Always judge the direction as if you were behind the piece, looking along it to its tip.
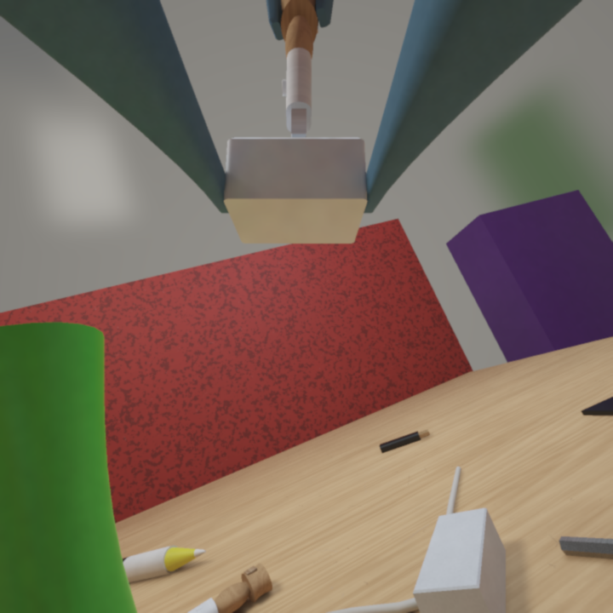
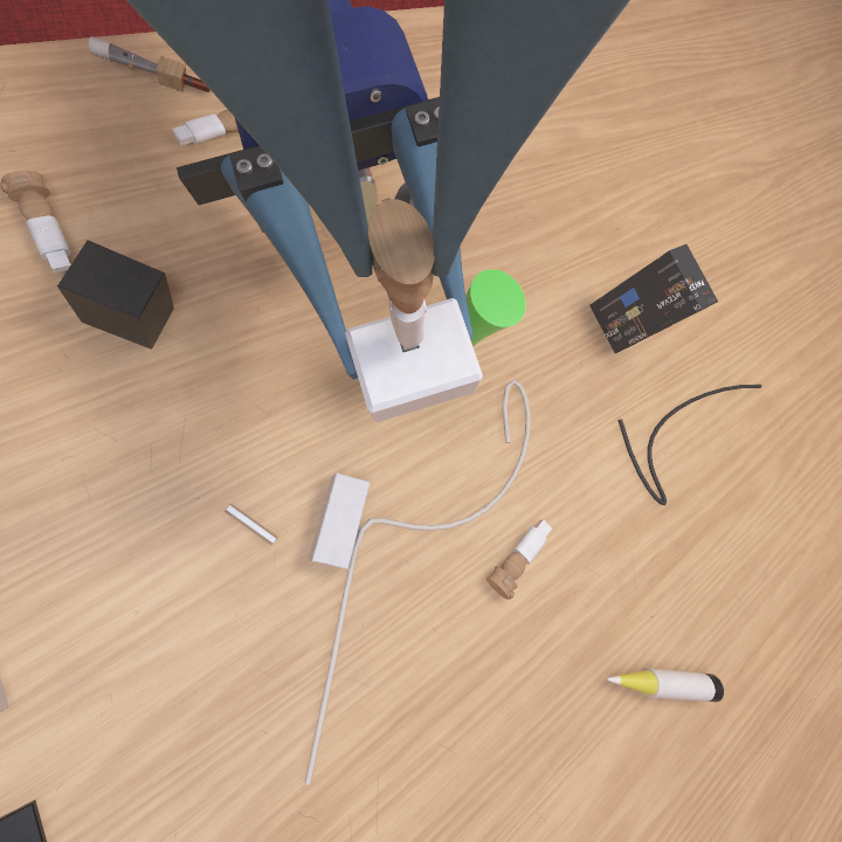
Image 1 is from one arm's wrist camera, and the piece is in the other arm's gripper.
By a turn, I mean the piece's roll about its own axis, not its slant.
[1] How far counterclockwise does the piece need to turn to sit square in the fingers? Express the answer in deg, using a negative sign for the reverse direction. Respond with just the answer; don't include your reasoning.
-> -18
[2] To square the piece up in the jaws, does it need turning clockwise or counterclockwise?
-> clockwise
